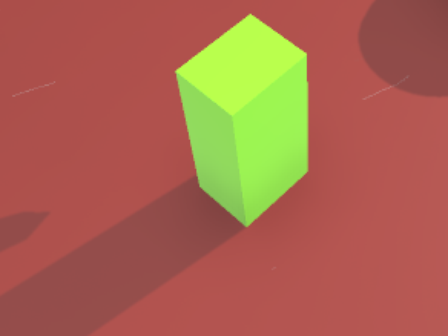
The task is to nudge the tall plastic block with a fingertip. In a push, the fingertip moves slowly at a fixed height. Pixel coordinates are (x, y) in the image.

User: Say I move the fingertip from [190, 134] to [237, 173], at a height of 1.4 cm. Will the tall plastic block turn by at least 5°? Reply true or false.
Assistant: true
